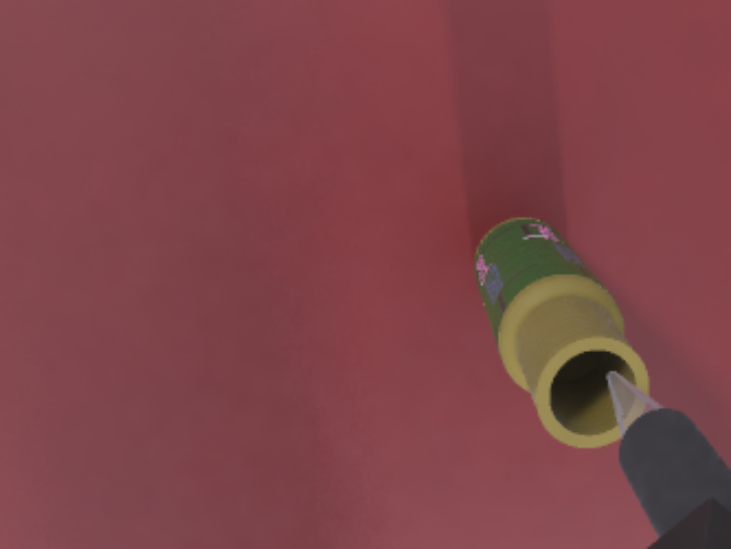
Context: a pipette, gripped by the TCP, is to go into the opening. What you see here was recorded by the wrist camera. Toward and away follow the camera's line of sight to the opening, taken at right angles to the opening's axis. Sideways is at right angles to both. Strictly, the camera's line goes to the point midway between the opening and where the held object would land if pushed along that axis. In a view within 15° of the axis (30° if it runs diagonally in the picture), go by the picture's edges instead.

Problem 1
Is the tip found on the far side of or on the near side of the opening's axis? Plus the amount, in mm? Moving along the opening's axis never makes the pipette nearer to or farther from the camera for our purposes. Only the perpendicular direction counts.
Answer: 4.8 mm to the near side
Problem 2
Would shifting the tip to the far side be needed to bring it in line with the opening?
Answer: yes
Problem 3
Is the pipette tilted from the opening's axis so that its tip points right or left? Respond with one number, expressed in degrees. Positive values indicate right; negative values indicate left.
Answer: -0.4
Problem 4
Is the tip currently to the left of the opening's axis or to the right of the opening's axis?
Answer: right
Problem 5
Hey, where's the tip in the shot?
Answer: [612, 376]
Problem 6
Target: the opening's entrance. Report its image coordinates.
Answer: [593, 392]
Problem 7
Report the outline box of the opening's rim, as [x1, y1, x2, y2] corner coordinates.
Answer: [549, 350, 636, 435]
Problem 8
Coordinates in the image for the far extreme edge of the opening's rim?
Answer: [614, 427]
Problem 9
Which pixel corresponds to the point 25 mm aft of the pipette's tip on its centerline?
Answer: [642, 422]
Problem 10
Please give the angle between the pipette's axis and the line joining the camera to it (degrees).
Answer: 23.6
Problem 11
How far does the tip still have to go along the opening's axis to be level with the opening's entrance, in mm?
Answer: 9.7 mm
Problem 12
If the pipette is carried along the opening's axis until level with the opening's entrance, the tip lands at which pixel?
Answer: [603, 362]
